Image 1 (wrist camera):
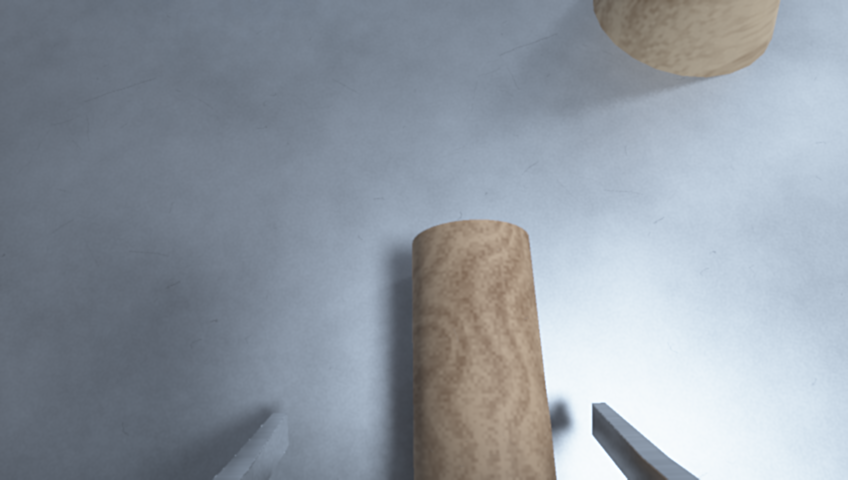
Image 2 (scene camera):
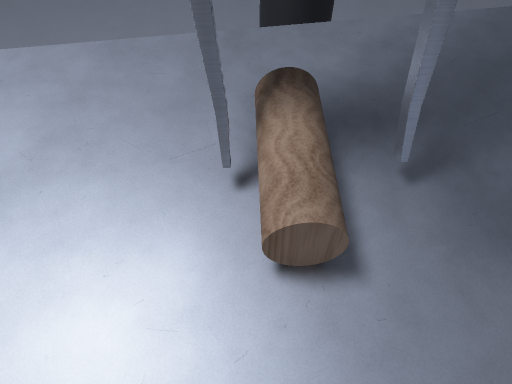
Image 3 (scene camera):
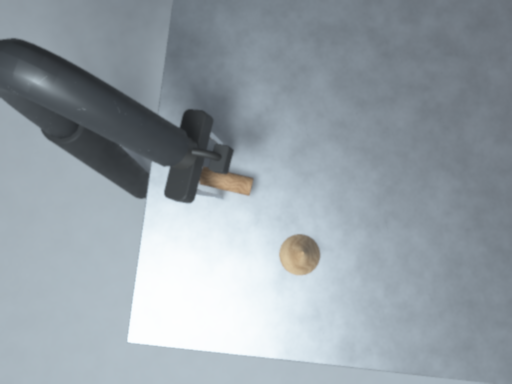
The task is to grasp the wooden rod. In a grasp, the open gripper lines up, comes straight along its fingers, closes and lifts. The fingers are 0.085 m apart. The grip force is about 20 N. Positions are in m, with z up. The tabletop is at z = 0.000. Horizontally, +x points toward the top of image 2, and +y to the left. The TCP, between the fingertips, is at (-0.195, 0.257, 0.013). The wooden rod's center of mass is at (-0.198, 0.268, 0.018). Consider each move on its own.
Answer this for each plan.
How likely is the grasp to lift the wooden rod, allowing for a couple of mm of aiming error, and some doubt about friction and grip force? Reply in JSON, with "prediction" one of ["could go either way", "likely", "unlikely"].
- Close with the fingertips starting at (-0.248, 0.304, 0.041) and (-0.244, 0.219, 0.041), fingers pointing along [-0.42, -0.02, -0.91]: {"prediction": "unlikely"}
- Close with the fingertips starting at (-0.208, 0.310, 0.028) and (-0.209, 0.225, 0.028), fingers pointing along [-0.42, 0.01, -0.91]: {"prediction": "could go either way"}
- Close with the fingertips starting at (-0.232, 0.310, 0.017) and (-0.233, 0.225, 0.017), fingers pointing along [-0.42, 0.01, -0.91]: {"prediction": "likely"}
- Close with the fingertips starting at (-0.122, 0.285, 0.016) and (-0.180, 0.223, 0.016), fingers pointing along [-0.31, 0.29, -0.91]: {"prediction": "unlikely"}
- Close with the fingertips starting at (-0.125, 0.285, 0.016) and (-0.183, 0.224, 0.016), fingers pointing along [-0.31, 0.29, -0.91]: {"prediction": "unlikely"}
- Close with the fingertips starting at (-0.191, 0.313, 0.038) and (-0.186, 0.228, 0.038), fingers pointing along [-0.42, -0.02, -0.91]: {"prediction": "unlikely"}
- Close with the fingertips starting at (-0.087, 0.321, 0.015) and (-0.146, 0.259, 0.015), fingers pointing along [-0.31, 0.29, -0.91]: {"prediction": "unlikely"}
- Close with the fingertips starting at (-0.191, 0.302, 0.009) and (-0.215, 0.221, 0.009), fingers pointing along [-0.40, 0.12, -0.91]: {"prediction": "likely"}
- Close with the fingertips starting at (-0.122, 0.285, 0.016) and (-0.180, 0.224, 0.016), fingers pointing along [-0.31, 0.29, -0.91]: {"prediction": "unlikely"}
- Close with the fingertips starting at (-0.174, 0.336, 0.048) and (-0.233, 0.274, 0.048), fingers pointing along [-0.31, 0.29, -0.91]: {"prediction": "unlikely"}
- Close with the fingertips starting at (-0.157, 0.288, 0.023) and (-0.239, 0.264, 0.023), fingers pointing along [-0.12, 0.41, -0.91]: {"prediction": "unlikely"}
